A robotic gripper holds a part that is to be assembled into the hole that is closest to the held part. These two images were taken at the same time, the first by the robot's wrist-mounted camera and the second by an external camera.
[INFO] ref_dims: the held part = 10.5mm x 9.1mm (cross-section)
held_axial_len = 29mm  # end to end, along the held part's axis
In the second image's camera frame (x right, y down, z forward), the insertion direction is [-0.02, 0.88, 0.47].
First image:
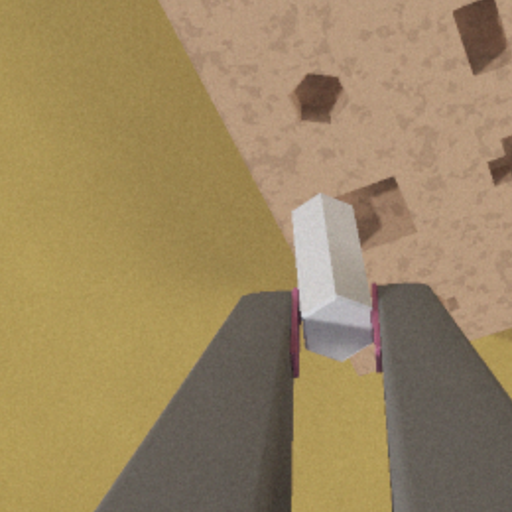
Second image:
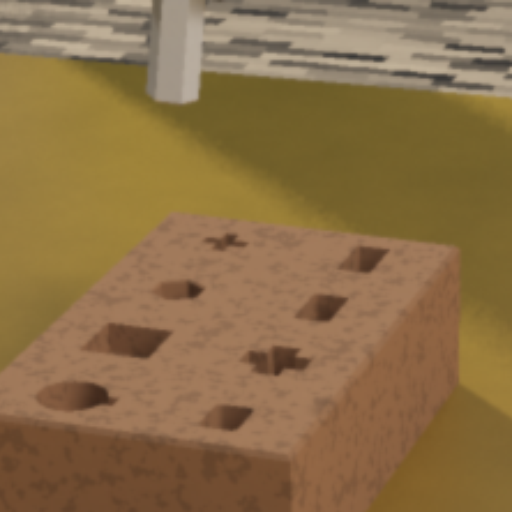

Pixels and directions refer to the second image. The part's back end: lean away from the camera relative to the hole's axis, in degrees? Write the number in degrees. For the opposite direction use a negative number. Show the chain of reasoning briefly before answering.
Leading end at (172, 97)
10 mm back along its center line: (175, 49)
If it were straight, that would be at (170, 49)
The difference has a component of 0.7 px farther from the camera
At about 1.58 px/mm, that's 0.7 / 1.58 = 0.4 mm
Its back end leans asin(0.4 / 10) = 2° that way, so its leading end points closer to the camera
Answer: 2
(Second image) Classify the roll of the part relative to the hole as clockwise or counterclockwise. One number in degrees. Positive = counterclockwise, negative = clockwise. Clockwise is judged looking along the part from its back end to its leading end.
-18
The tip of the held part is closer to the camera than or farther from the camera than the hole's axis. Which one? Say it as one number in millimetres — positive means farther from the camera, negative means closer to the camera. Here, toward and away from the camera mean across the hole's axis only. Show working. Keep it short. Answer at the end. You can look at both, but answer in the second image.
The second image: leading end at (172, 97), hole at (178, 289)
The first image: leading end at (323, 222), hole at (319, 100)
Let g be the gap along the axis, d the offset away from the second image's camera, and s the offset to the right in the second image
s ≈ 0.3 mm
In the second image it looks 38.4 mm out along the axis: 0.92 g + 0.39 d = 38.4
In the first image it looks 18.2 mm out along the axis: 0.45 g - 0.66 d - 0.6 s = 18.2
Solving: g = 41.5 mm, d = 0.5 mm
Answer: 0.5
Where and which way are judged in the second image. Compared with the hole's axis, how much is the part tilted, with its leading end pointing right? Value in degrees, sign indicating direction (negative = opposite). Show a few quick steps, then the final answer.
Leading end at (172, 97)
10 mm back along its center line: (175, 49)
If it were straight, that would be at (170, 49)
The difference has a component of 5.2 px right
At about 5.04 px/mm, that's 5.2 / 5.04 = 1.0 mm
Its back end leans asin(1.0 / 10) = 6° that way, so its leading end points left
Answer: -6
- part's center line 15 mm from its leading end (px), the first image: (330, 273)
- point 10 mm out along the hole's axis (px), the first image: (320, 126)
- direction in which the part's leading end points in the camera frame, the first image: [-0.08, -0.55, 0.83]
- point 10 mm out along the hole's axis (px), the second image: (176, 244)
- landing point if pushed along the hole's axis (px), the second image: (179, 288)
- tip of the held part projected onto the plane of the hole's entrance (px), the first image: (318, 97)
